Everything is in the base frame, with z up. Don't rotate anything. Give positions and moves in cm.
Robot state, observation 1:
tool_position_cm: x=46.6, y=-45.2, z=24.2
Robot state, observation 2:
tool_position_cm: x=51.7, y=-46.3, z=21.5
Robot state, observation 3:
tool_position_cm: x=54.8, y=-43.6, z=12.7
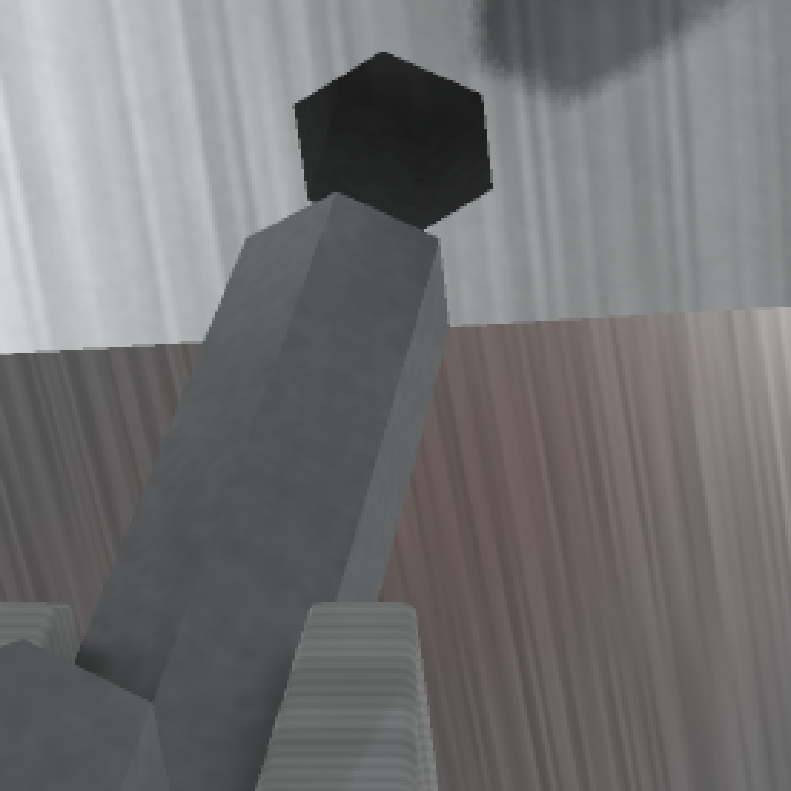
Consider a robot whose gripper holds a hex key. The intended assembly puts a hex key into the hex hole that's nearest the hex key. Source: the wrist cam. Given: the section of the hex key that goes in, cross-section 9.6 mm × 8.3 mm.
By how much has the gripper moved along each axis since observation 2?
x=3.1, y=2.7, z=-8.8

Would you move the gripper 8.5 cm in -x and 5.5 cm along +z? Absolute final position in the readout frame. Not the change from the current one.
x=46.3, y=-43.6, z=18.2
